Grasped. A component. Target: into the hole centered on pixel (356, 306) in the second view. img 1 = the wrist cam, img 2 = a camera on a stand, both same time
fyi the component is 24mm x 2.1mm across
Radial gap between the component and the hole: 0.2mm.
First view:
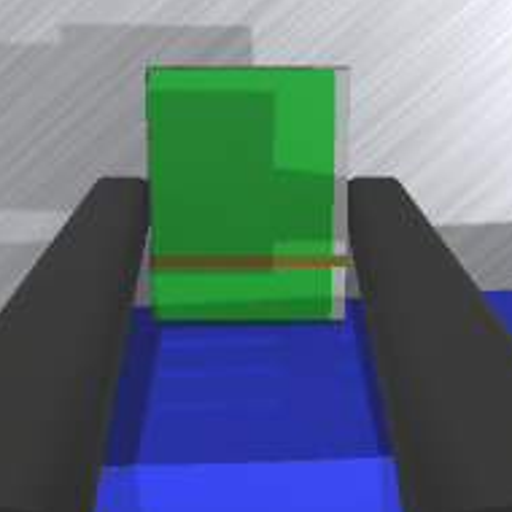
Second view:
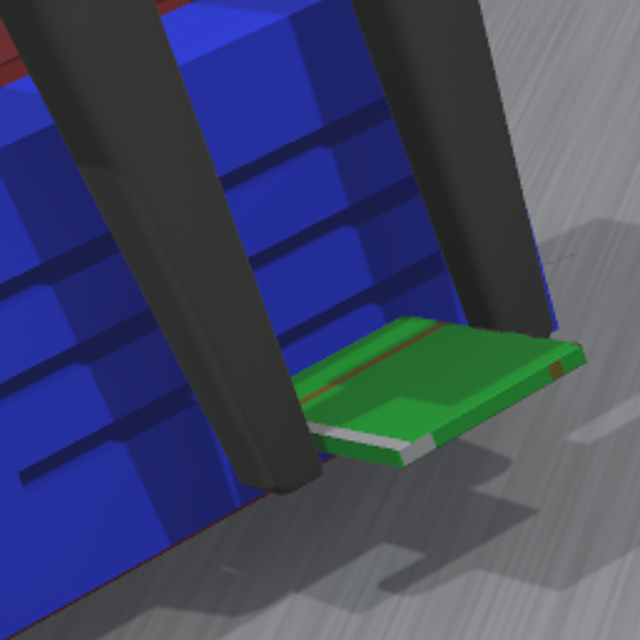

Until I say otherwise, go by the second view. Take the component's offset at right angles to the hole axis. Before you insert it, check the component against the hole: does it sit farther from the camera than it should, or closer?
Closer
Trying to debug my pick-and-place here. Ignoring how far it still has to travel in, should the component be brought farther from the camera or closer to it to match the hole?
Farther
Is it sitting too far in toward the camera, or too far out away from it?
Too far in toward the camera
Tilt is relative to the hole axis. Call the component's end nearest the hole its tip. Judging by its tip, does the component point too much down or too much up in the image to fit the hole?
down
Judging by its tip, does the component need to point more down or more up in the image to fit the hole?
up
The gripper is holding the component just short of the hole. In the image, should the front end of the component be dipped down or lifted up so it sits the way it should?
up
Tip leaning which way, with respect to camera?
Away from the camera.
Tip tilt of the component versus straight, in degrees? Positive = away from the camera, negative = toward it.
+5°
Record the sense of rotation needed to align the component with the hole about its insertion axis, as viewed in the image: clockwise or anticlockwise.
clockwise
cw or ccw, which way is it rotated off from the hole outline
ccw
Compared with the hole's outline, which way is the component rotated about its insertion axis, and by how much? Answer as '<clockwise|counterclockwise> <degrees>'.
counterclockwise 2
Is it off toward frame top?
No
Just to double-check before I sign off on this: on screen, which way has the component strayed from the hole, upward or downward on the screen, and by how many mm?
Downward, 7.8 mm
